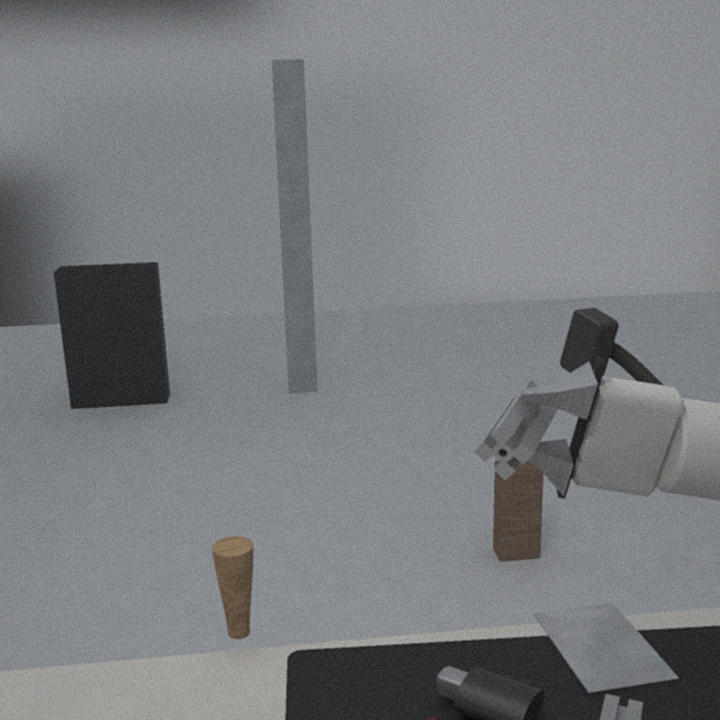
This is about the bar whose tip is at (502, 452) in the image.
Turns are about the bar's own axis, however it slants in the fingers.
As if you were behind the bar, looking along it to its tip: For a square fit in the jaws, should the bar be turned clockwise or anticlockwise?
clockwise
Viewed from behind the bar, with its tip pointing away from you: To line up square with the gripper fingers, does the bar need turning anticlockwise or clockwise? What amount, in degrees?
clockwise, 27 deg
